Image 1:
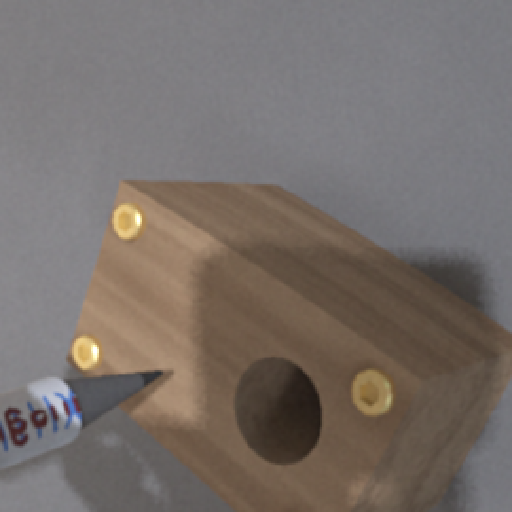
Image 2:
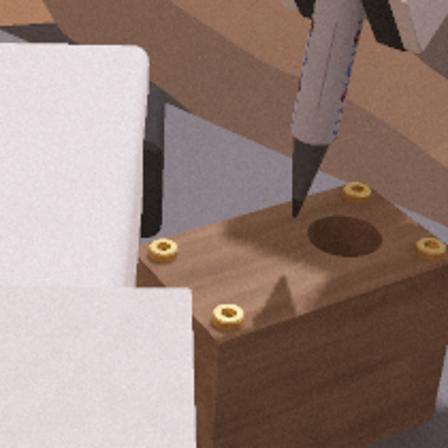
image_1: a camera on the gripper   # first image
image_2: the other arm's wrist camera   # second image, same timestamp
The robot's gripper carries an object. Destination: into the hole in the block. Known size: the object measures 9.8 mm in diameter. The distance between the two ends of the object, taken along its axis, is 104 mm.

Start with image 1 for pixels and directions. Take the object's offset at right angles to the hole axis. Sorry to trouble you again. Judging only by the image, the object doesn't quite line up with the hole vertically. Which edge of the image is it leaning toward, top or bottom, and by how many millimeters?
Top, 10.2 mm
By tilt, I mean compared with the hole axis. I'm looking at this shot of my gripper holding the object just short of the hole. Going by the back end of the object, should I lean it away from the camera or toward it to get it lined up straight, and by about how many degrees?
Toward the camera, 2°
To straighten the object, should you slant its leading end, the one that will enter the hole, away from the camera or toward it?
away
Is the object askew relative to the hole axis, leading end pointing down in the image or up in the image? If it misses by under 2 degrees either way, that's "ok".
up
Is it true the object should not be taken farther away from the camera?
Yes
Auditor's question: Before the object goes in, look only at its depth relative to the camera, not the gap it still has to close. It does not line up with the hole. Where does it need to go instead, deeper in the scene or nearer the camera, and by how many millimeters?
Nearer the camera, 12.5 mm
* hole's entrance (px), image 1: (277, 411)
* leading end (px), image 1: (160, 372)
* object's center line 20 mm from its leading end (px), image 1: (67, 406)
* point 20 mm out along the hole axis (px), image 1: (196, 435)
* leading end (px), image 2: (294, 216)
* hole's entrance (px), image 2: (344, 235)
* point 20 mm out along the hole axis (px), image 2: (354, 160)
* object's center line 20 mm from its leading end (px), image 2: (311, 139)
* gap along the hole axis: 10.8 mm
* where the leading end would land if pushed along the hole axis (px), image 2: (290, 257)
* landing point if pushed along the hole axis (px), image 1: (203, 363)
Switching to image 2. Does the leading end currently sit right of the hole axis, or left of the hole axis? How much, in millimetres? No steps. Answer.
11.5 mm left
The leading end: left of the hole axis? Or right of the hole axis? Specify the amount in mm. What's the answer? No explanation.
11.5 mm left
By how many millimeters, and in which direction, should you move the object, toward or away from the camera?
11.4 mm away from the camera
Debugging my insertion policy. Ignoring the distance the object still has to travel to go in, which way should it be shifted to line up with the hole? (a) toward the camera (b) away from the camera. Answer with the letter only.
b
